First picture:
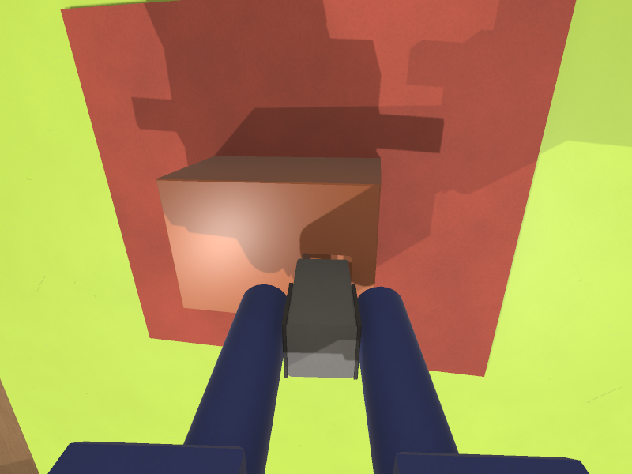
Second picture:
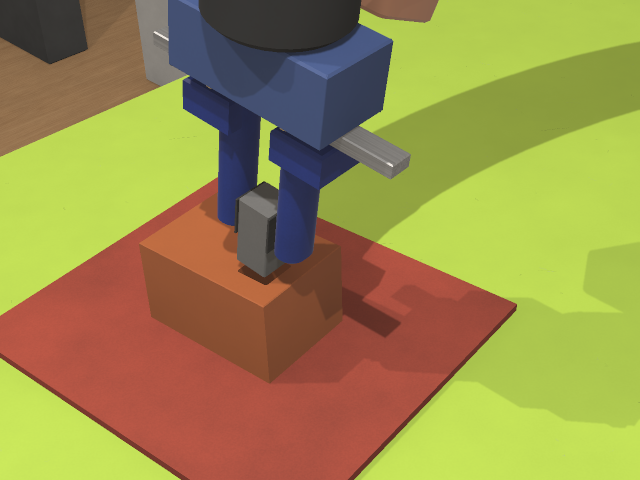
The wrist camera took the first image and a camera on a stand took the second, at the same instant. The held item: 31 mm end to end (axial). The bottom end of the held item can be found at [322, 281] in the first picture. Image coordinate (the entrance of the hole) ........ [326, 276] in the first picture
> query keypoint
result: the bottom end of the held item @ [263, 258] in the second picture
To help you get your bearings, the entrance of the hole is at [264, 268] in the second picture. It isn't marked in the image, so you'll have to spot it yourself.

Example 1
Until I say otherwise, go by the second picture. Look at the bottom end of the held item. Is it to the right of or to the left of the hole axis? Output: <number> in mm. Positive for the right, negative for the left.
-0.2

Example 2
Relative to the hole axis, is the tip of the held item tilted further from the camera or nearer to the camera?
Further

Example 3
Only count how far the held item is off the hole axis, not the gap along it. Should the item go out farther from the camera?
No

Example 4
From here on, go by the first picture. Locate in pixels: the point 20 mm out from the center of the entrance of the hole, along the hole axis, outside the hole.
[315, 313]

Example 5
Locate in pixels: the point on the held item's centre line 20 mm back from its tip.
[321, 322]

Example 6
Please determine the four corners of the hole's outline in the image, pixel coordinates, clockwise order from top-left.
[301, 253], [351, 256], [350, 299], [303, 295]

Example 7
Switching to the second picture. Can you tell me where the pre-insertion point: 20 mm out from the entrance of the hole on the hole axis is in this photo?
[261, 227]

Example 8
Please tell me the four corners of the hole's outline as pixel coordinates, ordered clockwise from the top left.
[236, 271], [262, 251], [292, 266], [266, 285]

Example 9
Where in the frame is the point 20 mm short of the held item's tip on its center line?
[265, 220]

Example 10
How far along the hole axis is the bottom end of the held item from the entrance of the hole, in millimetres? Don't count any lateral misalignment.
4.2 mm

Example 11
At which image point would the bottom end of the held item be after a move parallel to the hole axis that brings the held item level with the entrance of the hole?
[263, 267]

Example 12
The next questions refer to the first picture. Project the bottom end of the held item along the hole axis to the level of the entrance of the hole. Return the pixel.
[324, 274]

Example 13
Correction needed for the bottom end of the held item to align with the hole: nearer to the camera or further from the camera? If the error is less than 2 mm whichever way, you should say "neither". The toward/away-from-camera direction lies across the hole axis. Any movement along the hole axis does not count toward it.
neither
